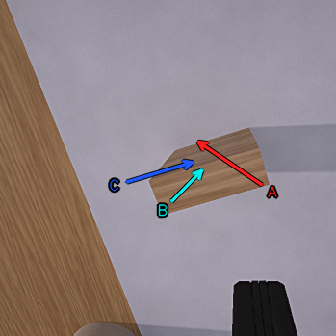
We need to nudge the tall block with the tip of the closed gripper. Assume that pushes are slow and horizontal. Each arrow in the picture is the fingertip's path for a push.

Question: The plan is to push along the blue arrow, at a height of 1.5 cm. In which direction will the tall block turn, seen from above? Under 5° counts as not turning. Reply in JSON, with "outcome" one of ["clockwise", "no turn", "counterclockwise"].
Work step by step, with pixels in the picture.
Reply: The push goes from (127, 181) to (191, 162).
In the picture, it goes mostly right.
The center of mass is at (213, 163). Projected to the push's height, it's at (214, 155).
The push's line passes through the center of mass.
Pushing right, through the center of mass, slides it with almost no turn.
Answer: {"outcome": "no turn"}
